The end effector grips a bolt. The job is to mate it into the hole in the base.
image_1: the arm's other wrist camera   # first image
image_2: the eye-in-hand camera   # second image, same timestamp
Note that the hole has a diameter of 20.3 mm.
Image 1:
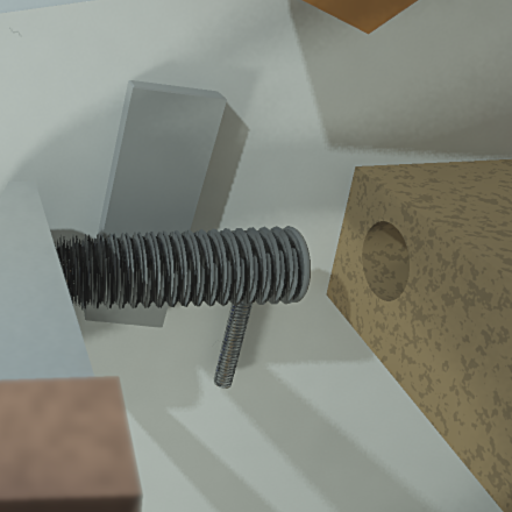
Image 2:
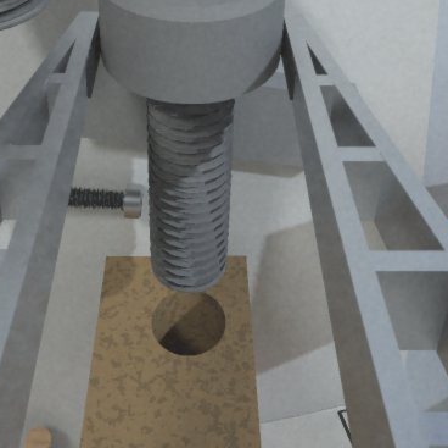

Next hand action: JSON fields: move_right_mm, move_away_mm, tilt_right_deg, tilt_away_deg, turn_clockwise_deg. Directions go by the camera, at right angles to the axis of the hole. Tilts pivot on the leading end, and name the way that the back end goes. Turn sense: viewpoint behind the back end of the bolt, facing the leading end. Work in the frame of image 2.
{"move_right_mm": -0.1, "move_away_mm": 0.0, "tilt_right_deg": -1, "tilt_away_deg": 0, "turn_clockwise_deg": 0}
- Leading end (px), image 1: [294, 264]
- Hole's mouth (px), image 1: [384, 261]
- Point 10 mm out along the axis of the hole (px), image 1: [344, 262]
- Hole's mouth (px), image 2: [188, 321]
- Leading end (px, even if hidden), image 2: [188, 262]
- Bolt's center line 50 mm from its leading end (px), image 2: [190, 105]
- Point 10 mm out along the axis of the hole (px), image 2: [188, 296]
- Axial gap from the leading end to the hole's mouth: 23 mm
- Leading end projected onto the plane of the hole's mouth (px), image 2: [189, 321]
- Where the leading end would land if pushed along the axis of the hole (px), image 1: [384, 260]
